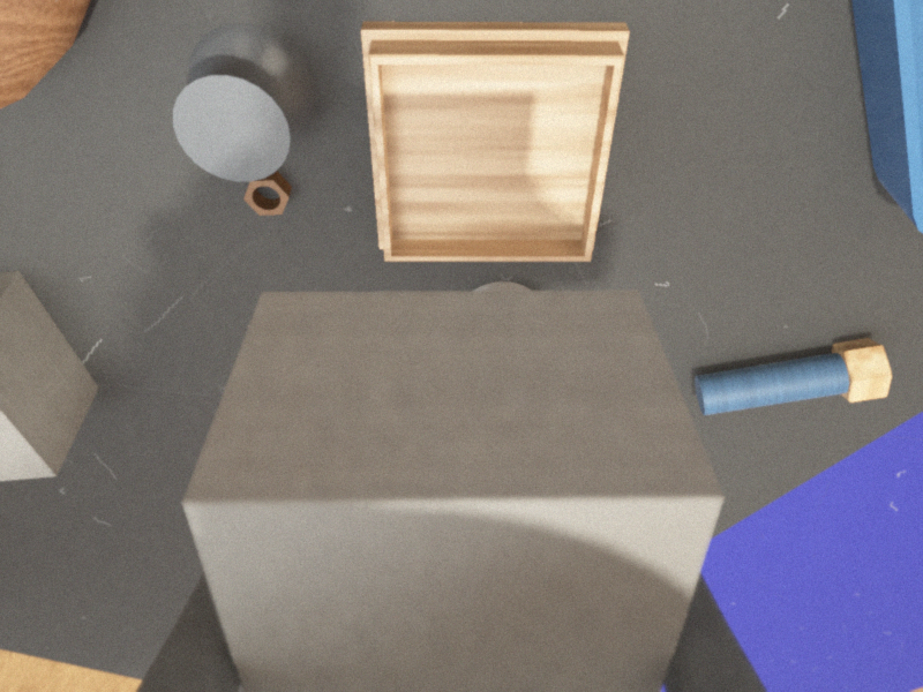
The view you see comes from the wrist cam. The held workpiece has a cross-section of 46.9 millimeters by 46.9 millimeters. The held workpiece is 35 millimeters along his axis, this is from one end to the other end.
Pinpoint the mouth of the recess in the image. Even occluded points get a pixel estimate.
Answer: (491, 170)
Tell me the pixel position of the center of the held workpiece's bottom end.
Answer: (451, 429)
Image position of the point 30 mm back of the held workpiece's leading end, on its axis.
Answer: (453, 613)
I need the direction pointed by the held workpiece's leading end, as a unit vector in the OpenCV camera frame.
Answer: [-0.02, -0.59, 0.81]
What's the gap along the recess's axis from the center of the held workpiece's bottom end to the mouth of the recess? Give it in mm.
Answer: 78.0 mm
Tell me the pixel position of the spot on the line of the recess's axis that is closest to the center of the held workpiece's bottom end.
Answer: (512, 444)
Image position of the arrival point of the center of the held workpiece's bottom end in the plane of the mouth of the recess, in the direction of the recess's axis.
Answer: (451, 156)
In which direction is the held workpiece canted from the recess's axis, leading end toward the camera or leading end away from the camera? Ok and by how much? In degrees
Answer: away, 8°
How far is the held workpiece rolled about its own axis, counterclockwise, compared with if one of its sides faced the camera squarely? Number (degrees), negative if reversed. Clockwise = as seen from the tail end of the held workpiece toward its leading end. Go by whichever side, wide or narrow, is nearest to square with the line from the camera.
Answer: -1
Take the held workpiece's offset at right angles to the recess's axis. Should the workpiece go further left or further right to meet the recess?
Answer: right
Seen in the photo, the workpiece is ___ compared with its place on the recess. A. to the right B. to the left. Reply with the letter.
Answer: B
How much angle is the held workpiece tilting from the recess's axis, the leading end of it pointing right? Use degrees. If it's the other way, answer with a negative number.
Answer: -1
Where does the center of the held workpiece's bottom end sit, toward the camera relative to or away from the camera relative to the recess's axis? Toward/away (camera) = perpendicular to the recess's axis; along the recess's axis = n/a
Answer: toward
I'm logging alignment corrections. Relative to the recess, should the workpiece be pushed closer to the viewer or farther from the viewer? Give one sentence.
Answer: It should be pushed farther from the viewer.
